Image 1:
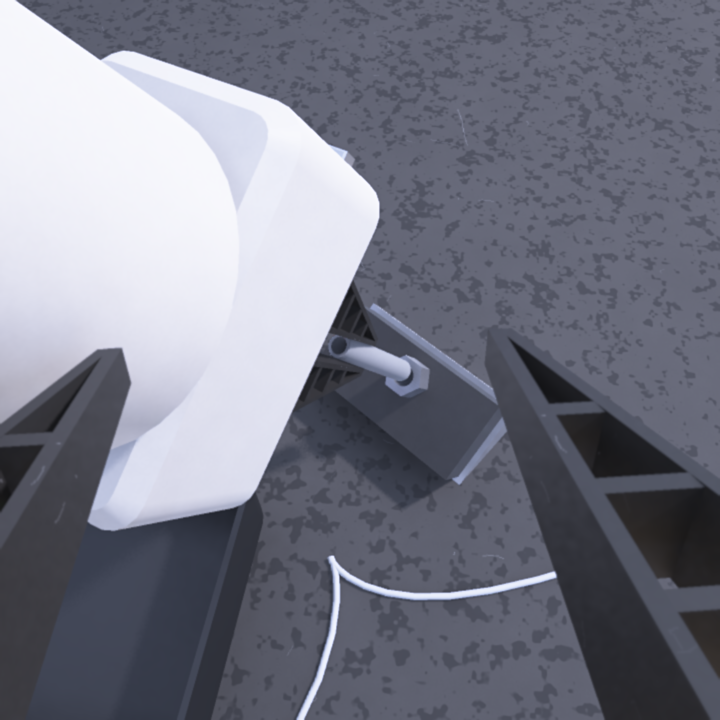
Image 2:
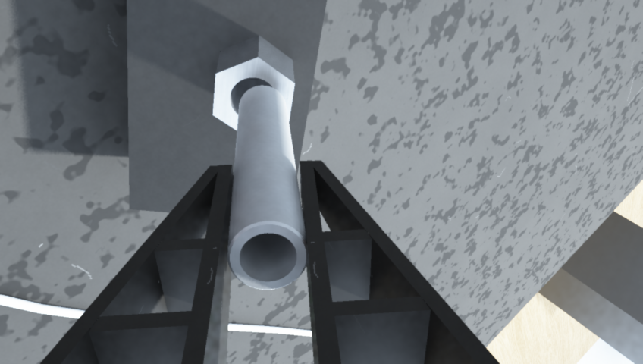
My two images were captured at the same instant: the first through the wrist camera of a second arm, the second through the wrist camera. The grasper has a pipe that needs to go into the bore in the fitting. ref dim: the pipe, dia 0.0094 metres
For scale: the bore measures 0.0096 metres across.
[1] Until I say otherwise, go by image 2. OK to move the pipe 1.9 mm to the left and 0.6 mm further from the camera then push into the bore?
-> Not yet. Swing the pipe's rear end 7 degrees further from the camera, pivoting on its tip. Then make that move, and guide it straight in.
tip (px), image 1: (400, 370)
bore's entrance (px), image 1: (403, 375)
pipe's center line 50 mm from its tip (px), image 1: (344, 347)
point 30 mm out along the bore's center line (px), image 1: (379, 369)
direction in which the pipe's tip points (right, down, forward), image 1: [0.46, 0.18, 0.87]
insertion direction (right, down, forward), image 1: [0.37, 0.10, 0.92]
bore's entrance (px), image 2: (253, 99)
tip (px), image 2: (262, 108)
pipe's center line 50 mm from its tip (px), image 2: (267, 237)
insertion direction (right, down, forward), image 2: [-0.07, -0.55, 0.83]
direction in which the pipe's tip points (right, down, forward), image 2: [-0.10, -0.44, 0.89]
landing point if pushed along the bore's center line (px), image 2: (262, 97)
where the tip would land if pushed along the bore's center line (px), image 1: (404, 371)
